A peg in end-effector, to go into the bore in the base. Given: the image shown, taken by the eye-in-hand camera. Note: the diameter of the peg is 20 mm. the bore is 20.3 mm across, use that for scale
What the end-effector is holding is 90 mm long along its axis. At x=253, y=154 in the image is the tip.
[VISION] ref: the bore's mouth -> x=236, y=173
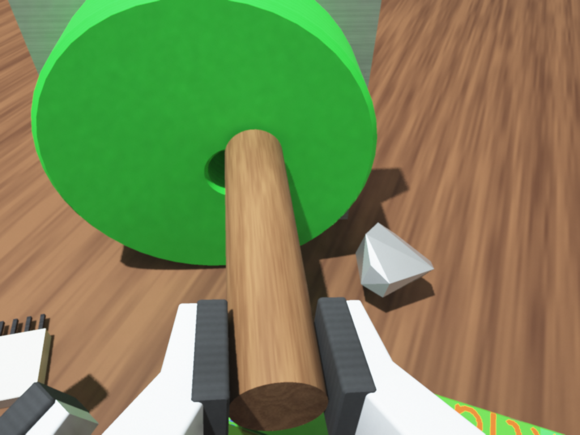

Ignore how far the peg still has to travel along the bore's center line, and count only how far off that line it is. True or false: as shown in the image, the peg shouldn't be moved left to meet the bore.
False
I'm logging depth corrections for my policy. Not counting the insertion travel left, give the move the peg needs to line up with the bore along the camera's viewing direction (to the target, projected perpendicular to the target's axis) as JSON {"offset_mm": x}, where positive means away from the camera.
{"offset_mm": 9.9}
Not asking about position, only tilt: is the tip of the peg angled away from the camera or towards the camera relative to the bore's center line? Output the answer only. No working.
Away
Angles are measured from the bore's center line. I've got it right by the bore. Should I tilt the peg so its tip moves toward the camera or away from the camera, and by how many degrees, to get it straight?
Tip toward the camera, 4°
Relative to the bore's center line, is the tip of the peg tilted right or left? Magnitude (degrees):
Left, 1°
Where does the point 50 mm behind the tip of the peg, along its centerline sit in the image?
x=264, y=260
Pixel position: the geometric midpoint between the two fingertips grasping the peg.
x=270, y=325
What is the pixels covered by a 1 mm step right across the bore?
2.8
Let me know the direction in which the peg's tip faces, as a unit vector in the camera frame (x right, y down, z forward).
[-0.11, -0.66, 0.74]
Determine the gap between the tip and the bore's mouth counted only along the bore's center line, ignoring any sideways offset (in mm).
2.2 mm
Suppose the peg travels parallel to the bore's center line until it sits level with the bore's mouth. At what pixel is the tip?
x=253, y=151
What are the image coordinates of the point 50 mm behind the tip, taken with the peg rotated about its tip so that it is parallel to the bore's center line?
x=259, y=269
